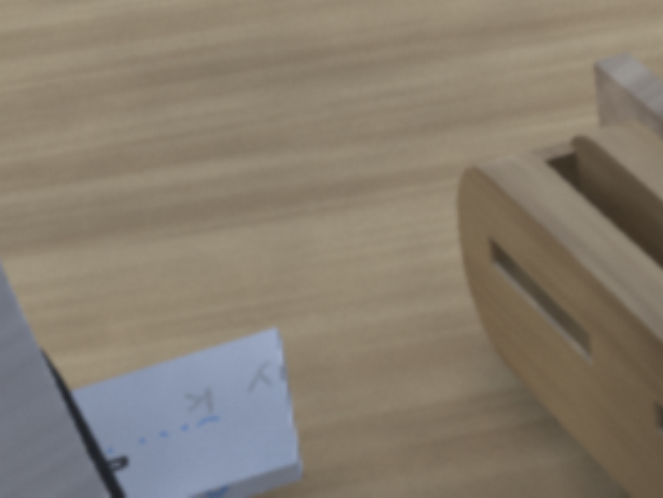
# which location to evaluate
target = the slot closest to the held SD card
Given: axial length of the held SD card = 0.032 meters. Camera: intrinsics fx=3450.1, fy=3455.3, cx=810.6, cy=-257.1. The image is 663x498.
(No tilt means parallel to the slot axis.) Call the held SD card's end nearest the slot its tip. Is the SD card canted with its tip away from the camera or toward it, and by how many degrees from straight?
Tip toward the camera, 19°
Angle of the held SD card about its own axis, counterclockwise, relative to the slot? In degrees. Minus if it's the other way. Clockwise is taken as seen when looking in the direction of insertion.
-3
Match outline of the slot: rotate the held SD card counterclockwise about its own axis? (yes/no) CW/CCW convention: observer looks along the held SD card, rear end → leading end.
yes
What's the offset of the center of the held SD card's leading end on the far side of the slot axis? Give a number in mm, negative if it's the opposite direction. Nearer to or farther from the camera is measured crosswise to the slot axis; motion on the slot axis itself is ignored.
1.2
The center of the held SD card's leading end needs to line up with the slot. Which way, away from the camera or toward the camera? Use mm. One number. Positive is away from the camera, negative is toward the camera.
-1.2
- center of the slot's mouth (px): (538,298)
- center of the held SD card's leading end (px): (290,400)
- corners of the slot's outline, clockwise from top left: (490,239), (588,336), (590,360), (492,262)
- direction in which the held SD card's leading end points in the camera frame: [0.95, -0.28, 0.11]
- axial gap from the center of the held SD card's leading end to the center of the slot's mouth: 28.1 mm
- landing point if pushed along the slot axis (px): (541,320)
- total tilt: 19°
